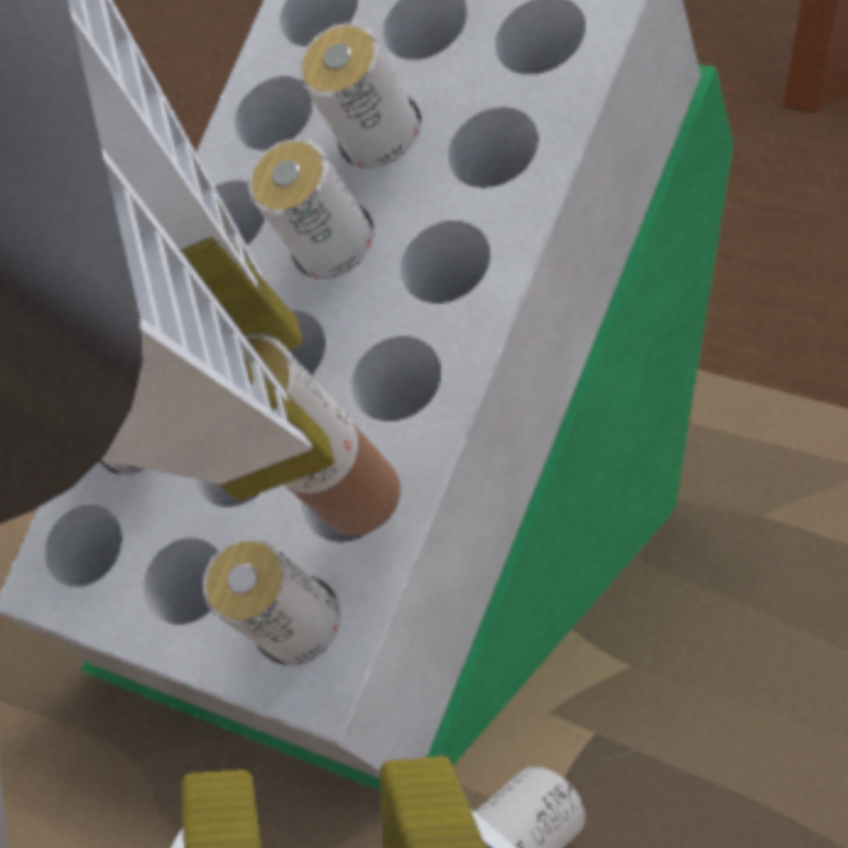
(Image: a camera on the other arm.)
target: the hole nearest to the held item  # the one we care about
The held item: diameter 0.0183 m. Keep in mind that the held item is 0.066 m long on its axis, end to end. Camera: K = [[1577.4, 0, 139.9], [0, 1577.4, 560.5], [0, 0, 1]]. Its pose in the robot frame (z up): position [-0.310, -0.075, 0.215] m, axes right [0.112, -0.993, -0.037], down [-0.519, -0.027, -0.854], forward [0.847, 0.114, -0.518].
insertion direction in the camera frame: [0.44, 0.31, 0.85]

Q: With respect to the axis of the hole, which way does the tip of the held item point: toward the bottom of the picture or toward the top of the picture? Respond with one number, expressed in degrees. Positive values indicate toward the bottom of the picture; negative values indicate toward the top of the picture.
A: -2.2

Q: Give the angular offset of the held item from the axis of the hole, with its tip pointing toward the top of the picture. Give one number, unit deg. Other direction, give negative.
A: 2.2

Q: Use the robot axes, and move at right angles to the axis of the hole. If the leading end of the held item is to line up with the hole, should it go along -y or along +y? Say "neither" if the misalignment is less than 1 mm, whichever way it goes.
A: +y
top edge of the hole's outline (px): (344, 454)
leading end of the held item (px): (359, 494)

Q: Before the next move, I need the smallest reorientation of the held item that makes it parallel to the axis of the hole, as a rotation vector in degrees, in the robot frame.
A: [0, 2, -1]

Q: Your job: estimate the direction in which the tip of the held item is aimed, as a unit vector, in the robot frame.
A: [0.64, -0.34, -0.69]

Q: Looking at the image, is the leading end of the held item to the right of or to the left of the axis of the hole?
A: right

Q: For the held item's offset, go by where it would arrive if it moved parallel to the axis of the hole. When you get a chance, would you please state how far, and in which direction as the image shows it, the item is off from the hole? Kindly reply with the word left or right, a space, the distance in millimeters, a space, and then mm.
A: right 5.7 mm
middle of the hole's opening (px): (346, 497)
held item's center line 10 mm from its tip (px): (344, 479)

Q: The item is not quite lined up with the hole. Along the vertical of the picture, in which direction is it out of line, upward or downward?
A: Downward

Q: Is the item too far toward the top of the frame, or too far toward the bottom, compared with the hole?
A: Too far toward the bottom
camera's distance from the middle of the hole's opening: 34.8 cm
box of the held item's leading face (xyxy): [318, 453, 401, 535]

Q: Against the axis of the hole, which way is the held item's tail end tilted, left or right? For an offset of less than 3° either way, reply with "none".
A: none

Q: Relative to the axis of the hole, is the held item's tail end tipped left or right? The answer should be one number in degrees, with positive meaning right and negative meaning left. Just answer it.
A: 0.5
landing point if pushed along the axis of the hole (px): (372, 507)

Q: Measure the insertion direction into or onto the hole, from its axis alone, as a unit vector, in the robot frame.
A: [0.61, -0.35, -0.72]
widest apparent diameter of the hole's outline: 95 px
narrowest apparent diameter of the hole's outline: 83 px
